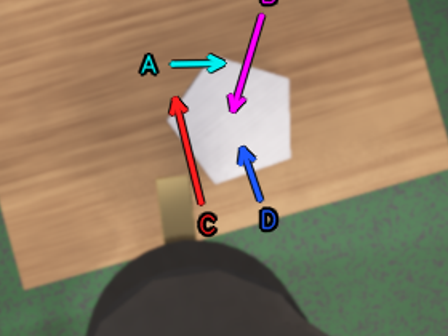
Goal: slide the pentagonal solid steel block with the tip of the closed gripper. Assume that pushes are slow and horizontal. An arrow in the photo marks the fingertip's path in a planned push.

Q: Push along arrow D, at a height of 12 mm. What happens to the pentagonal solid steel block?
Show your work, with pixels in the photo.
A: The push goes from (260, 199) to (242, 149).
In the photo, it goes mostly up.
The center of mass is at (232, 118).
The push's line passes through the center of mass.
Pushing up, through the center of mass, slides it with almost no turn.
Answer: It slides along with almost no turn.
